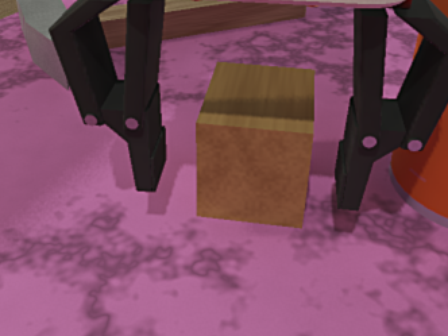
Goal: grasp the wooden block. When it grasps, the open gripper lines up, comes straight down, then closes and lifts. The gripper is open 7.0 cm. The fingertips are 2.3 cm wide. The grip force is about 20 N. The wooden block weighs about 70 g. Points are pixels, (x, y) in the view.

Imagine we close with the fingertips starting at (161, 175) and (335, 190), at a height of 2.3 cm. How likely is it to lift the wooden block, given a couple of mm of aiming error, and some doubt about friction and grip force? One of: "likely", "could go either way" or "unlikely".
likely
